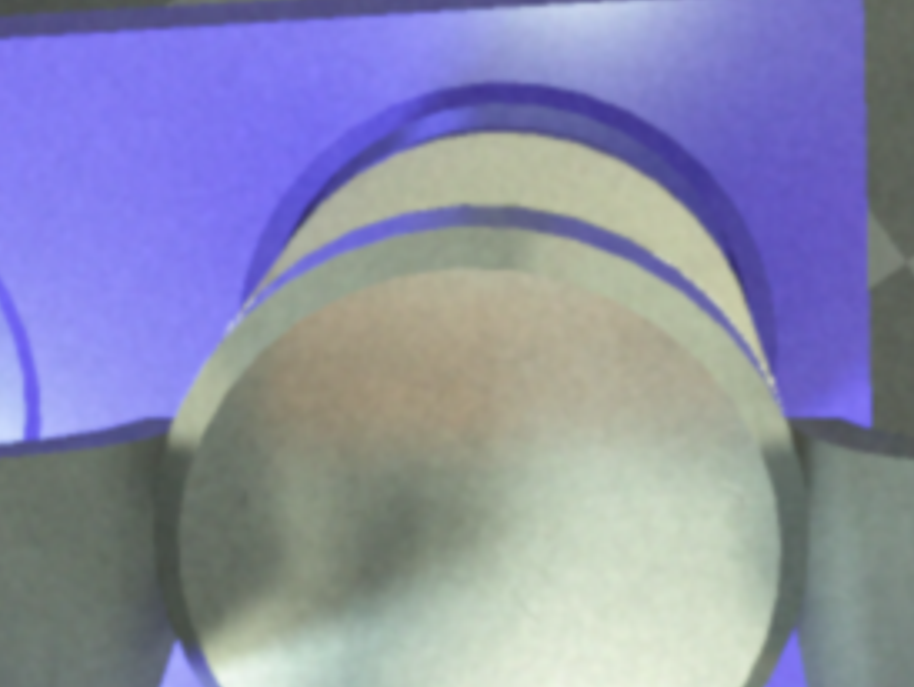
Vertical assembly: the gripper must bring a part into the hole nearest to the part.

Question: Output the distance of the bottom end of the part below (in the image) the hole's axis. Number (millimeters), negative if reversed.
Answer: -0.1
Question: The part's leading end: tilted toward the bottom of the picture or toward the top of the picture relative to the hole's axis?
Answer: Up
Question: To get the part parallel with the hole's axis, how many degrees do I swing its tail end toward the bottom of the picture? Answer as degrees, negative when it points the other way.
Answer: -2
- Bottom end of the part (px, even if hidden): (507, 362)
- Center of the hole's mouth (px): (507, 354)
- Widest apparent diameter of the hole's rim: 492 px
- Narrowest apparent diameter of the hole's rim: 473 px
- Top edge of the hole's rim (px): (504, 106)
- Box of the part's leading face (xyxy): [289, 147, 723, 563]
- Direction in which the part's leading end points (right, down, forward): [0.00, -0.30, 0.96]
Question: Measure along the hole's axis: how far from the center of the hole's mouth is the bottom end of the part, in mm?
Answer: Unclear when looking along the axis: probably 0 to 13 mm. A side view would settle it.
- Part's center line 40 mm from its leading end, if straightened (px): (481, 528)
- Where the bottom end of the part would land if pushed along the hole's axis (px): (508, 352)
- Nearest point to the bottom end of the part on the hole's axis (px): (505, 364)
